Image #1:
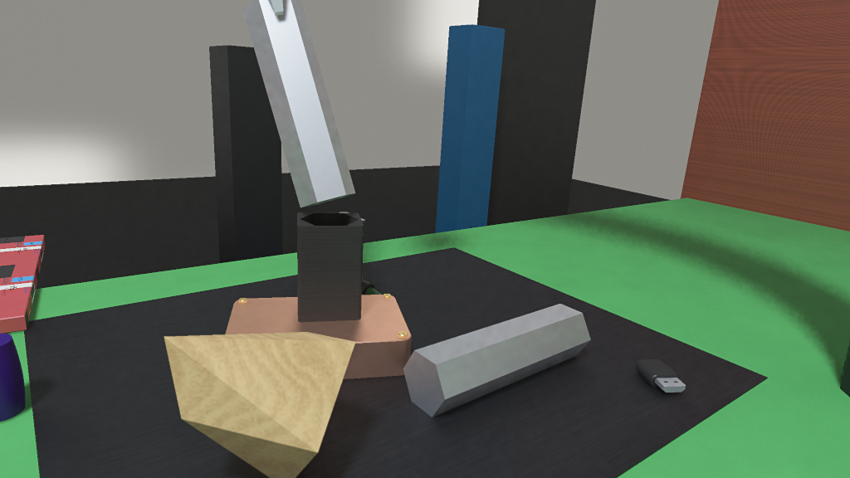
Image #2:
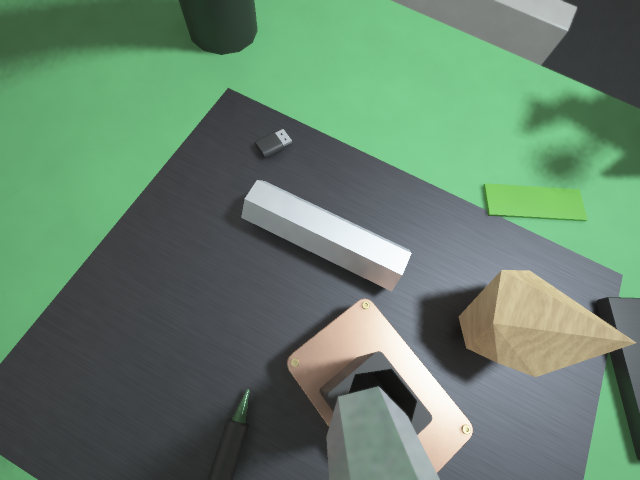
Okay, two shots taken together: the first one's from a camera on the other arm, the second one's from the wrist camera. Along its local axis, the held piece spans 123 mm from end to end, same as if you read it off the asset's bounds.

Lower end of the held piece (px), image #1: (328, 200)
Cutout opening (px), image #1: (329, 219)
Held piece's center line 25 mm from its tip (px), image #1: (317, 161)
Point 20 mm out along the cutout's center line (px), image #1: (329, 186)
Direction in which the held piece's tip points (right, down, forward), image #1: [0.26, 0.96, 0.08]
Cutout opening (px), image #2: (379, 407)
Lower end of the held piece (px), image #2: (366, 426)
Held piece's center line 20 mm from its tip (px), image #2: (375, 456)
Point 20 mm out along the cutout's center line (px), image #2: (390, 411)
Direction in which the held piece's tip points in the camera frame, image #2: [-0.02, -0.01, 1.00]
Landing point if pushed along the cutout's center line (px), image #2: (363, 423)
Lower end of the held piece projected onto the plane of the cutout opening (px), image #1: (328, 215)
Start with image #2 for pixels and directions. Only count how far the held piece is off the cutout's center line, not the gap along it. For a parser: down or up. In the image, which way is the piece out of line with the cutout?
down
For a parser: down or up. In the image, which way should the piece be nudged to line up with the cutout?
up
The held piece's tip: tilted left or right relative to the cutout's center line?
Right
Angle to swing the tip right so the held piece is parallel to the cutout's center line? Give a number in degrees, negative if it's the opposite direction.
-2
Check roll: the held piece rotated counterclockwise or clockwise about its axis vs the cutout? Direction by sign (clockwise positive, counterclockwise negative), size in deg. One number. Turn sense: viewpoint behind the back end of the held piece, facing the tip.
-7
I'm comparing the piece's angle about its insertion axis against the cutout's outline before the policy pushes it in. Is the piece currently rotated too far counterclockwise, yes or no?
Yes.
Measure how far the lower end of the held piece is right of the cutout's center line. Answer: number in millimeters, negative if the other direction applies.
-8.0
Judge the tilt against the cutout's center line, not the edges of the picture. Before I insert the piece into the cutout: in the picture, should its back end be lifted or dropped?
Lifted
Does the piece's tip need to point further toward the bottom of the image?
Yes
